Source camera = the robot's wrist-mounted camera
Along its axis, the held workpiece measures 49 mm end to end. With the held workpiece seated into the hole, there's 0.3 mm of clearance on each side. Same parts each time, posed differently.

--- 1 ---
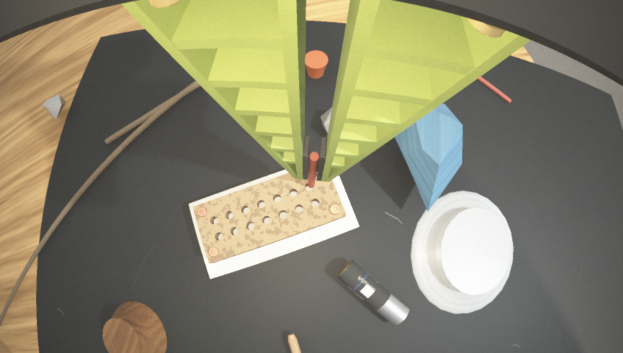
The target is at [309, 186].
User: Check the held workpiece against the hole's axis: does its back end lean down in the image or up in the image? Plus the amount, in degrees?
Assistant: 0.1° up
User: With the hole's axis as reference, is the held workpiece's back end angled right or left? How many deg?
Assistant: 0.5° right
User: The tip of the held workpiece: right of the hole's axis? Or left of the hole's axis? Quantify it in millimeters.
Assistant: 1.1 mm right

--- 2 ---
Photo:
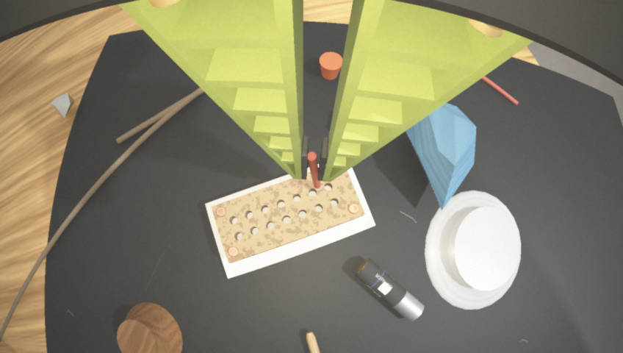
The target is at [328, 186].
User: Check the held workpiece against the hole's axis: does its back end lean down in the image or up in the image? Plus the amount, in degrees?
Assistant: 0.8° up
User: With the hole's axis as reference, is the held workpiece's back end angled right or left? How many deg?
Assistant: 5.3° left
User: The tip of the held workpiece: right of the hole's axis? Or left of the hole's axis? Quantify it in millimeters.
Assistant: 6.8 mm left

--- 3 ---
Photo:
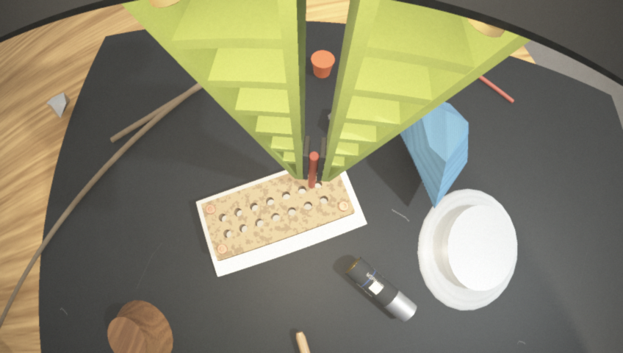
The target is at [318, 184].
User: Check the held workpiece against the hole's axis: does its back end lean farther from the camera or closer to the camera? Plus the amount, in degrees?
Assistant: 0.0°
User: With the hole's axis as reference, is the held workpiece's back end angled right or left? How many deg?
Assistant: 0.0°
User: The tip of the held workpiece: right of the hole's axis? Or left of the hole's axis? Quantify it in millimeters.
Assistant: 3.7 mm left

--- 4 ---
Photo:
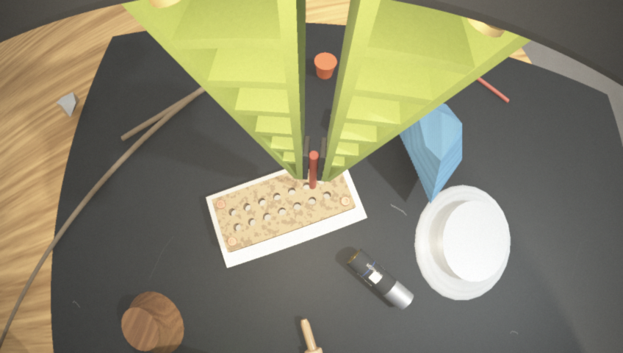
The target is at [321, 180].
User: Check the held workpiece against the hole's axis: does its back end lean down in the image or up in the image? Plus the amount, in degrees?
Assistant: 2.4° up
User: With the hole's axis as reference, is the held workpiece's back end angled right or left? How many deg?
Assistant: 0.7° left
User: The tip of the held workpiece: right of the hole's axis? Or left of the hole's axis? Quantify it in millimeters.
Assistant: 6.0 mm left

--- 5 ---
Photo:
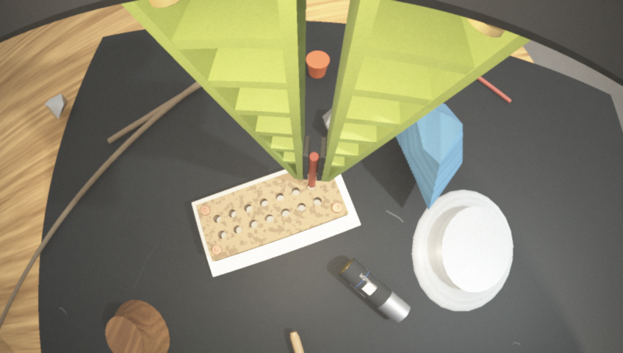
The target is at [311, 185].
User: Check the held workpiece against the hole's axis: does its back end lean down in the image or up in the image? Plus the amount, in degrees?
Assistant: 0.0°
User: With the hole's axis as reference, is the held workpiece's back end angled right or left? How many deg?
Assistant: 0.0°
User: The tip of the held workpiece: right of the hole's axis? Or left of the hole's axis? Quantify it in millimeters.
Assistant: 0.0 mm

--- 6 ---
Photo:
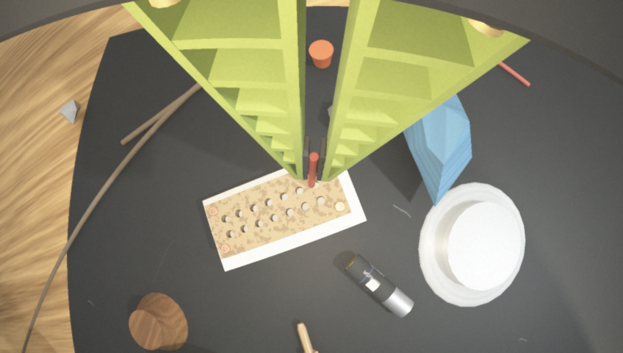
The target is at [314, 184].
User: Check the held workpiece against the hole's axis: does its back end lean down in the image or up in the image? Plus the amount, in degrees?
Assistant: 6.2° up
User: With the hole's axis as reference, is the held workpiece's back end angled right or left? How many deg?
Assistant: 6.1° right
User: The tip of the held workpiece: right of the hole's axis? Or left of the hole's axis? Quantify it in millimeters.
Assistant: 1.6 mm left

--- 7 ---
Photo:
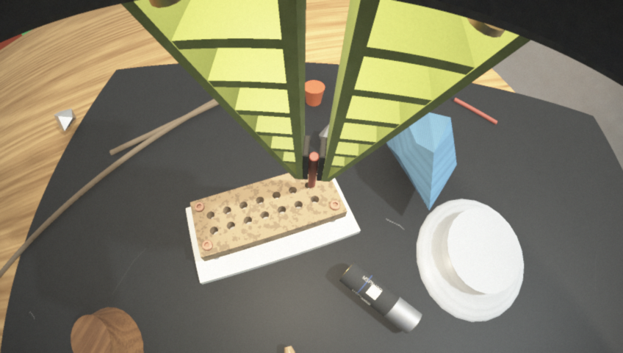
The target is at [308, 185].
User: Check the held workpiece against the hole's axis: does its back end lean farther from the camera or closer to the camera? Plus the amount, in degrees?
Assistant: 17.4° closer
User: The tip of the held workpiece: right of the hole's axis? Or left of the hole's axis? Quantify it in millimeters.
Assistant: 1.6 mm right

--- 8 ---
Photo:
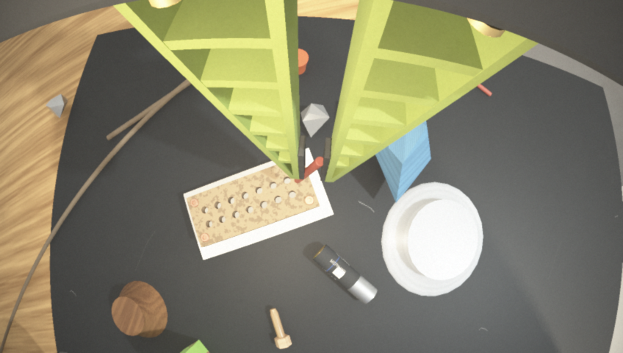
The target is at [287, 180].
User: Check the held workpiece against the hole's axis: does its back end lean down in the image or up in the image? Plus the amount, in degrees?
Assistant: 0.1° up
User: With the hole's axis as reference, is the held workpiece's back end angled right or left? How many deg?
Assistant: 13.6° right
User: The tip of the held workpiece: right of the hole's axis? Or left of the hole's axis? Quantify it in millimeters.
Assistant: 7.7 mm right
